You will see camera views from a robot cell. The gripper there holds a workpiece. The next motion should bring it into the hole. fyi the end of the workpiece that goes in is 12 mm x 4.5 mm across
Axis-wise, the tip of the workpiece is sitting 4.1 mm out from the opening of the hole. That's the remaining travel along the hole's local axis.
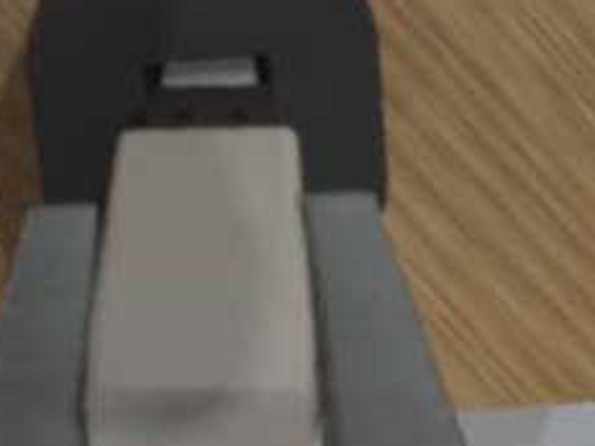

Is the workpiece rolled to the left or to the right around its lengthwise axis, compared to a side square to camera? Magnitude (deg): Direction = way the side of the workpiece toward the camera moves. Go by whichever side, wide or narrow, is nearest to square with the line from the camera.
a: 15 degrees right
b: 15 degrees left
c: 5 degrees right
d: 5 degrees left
d
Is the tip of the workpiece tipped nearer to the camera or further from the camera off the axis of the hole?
nearer
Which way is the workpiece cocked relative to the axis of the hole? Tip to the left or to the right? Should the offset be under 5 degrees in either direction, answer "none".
none
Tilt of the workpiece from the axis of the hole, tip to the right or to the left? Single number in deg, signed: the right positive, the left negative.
3
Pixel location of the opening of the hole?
(209, 83)
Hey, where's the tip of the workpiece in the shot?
(211, 103)
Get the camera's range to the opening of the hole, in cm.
13.1 cm
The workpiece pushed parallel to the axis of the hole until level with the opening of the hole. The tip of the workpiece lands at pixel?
(210, 83)
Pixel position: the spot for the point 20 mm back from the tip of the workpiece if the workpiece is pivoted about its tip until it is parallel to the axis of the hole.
(217, 225)
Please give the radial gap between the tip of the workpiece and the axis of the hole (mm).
0.2 mm
